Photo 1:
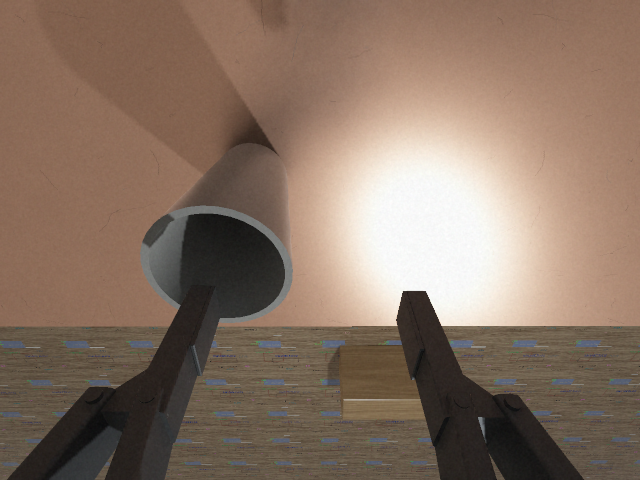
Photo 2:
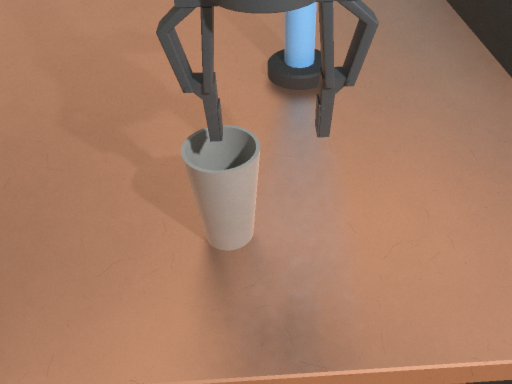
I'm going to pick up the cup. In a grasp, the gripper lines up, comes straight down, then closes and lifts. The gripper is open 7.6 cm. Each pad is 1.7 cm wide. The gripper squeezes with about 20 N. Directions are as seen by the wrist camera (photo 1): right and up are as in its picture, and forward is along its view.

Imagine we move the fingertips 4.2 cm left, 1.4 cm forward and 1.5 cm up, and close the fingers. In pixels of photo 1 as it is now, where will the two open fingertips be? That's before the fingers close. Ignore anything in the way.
[134, 262] and [300, 267]

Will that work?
Yes
